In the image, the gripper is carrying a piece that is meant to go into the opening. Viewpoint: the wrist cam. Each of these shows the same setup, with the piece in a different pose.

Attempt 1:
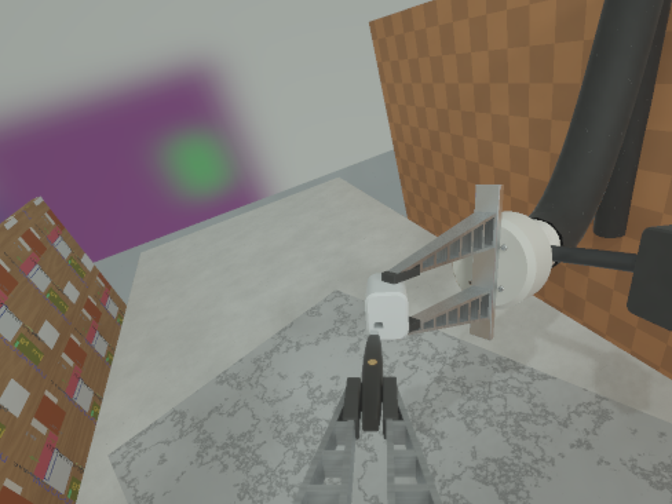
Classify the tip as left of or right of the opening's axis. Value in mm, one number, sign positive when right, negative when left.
-2
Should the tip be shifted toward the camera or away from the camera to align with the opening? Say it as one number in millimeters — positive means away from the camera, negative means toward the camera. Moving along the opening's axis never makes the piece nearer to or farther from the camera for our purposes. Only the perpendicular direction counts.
1
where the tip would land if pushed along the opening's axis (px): (374, 323)
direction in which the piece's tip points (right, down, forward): [0.02, -0.40, 0.92]

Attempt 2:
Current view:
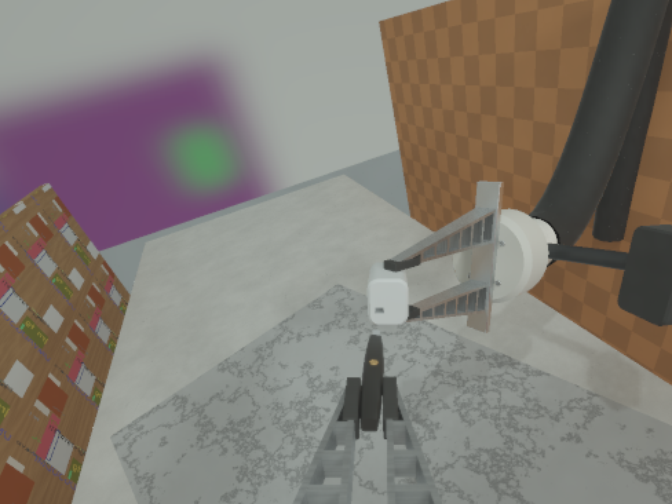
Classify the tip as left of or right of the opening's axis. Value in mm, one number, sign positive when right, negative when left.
-1
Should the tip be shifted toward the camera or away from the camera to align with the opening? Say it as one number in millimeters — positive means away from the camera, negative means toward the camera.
-3
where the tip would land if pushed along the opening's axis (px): (377, 314)
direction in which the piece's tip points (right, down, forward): [0.03, -0.40, 0.92]

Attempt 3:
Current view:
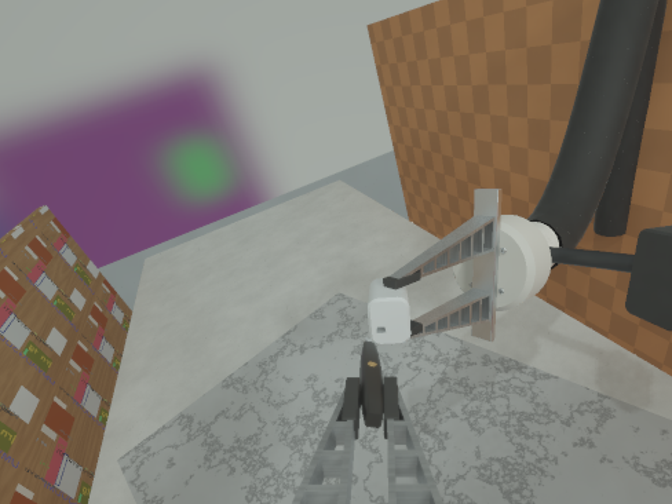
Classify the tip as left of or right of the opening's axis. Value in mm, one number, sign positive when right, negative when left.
-8
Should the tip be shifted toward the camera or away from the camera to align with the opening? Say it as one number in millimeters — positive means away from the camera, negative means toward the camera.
1
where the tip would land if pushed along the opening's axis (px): (369, 328)
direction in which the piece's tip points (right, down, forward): [-0.04, -0.32, 0.95]
